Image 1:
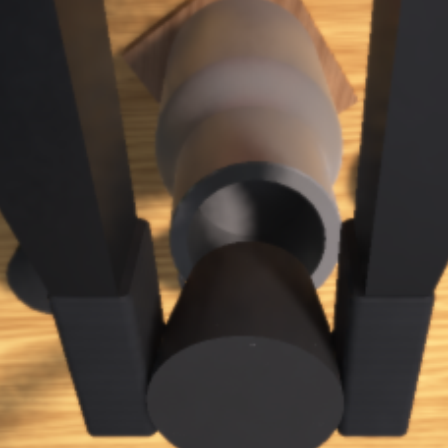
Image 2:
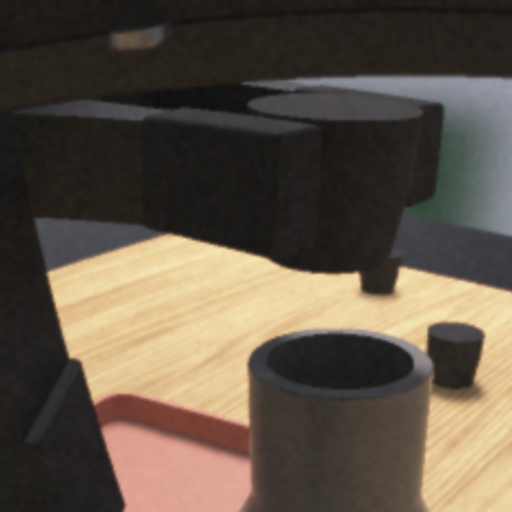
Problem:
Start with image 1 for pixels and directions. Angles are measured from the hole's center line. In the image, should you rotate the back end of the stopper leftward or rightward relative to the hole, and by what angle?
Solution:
Rightward, 4°
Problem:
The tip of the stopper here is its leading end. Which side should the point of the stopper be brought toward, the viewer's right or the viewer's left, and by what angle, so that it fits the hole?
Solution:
The viewer's left, 4°
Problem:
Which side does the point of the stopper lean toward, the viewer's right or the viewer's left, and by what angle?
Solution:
The viewer's right, 4°
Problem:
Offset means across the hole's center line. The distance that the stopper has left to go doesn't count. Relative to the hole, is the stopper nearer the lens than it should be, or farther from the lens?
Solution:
Nearer
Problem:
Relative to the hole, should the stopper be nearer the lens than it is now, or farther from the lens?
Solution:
Farther
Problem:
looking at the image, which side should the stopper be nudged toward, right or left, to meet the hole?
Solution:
right
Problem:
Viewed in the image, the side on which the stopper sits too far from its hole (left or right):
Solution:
Left
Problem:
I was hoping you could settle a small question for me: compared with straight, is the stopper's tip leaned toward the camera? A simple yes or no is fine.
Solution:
Yes
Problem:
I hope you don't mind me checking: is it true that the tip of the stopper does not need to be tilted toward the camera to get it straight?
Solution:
Yes
